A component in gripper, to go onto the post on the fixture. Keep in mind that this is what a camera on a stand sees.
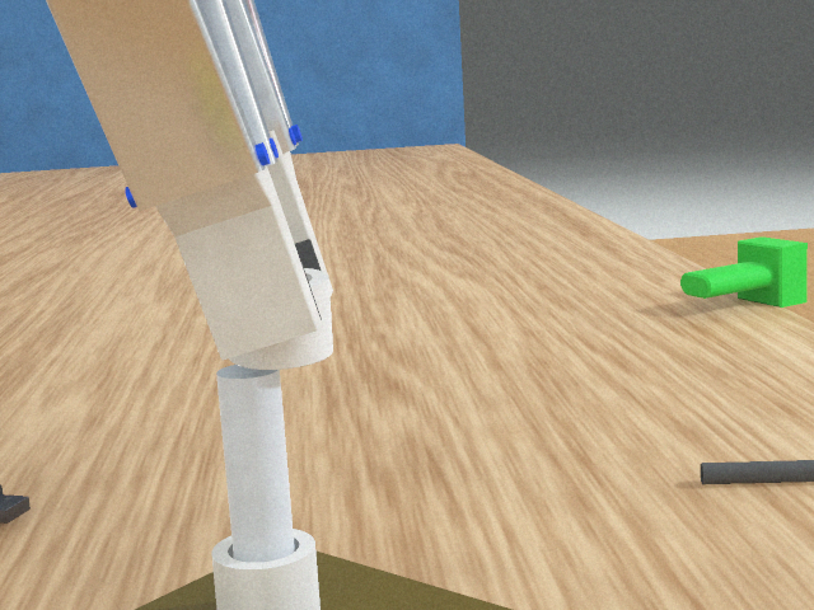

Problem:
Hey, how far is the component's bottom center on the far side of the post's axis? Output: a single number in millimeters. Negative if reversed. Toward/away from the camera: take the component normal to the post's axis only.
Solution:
5.7

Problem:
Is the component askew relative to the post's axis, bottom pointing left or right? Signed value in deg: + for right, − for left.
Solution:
-1

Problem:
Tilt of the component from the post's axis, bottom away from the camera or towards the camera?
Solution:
away

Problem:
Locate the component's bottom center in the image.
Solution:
(281, 354)

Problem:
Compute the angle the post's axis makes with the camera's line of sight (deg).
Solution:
76°

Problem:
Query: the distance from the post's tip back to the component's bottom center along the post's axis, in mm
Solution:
1.8 mm

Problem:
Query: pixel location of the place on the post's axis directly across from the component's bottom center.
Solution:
(247, 362)

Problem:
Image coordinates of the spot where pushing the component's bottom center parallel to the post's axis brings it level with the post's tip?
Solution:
(281, 361)
